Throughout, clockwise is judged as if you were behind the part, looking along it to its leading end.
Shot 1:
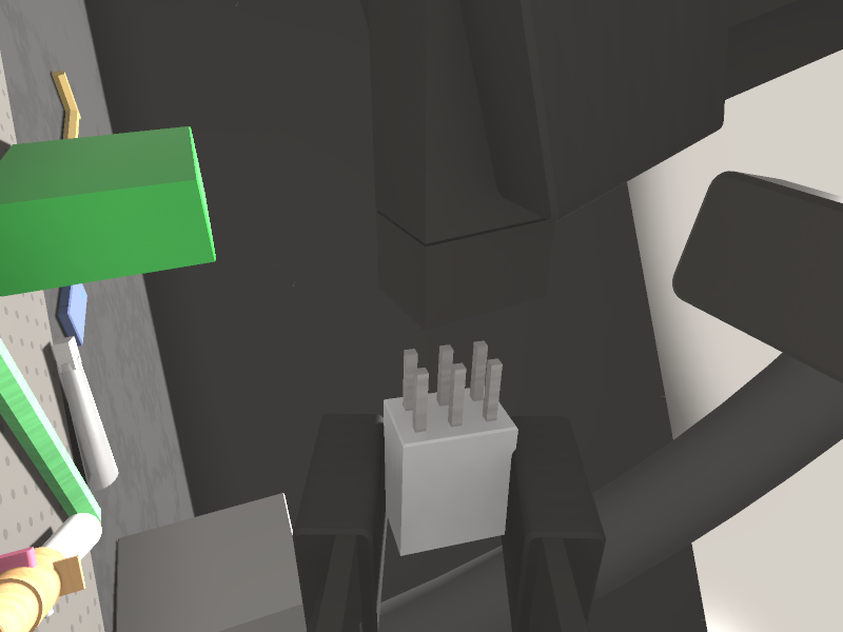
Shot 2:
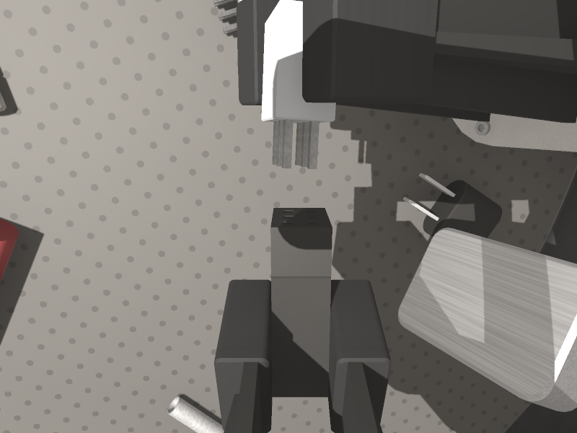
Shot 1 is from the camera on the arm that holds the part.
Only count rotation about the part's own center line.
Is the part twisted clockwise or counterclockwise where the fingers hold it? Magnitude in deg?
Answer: clockwise, 17°

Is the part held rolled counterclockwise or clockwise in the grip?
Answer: clockwise
